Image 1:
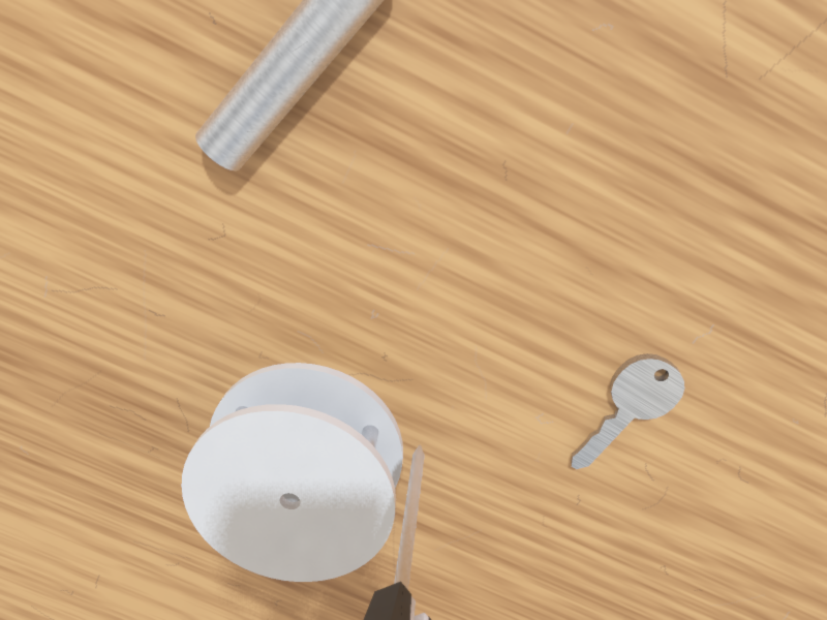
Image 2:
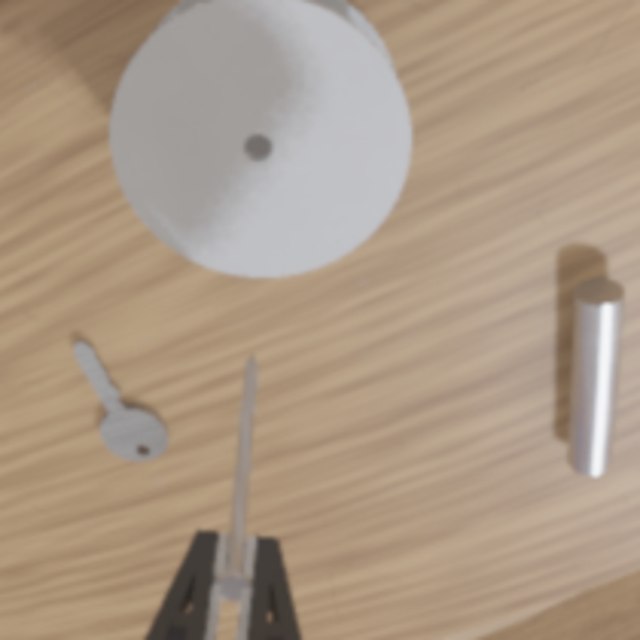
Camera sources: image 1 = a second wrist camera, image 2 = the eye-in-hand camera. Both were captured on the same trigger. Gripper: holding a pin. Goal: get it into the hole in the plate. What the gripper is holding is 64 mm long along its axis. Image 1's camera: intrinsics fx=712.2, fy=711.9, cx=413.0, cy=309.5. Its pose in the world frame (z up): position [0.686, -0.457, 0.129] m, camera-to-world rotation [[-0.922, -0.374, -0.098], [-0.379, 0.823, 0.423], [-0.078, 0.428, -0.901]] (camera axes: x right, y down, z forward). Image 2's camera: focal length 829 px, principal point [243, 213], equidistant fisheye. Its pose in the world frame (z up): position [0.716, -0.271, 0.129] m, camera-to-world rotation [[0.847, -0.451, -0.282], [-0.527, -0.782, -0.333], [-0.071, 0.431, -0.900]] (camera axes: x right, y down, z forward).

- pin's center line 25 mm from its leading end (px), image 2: [246, 428]
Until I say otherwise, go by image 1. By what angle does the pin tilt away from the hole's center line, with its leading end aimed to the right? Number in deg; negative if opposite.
+1
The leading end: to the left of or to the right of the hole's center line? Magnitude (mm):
30 mm right
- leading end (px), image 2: [252, 353]
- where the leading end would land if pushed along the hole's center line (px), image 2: [254, 337]
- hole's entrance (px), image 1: [290, 501]
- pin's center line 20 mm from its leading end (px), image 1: [413, 497]
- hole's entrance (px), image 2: [258, 148]
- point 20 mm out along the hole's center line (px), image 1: [271, 554]
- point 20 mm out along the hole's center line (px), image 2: [251, 189]
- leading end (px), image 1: [419, 445]
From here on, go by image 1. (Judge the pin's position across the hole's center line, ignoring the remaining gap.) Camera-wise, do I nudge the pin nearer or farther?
farther
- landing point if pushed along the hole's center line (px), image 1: [421, 430]
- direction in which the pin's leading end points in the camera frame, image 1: [0.09, -0.42, 0.90]
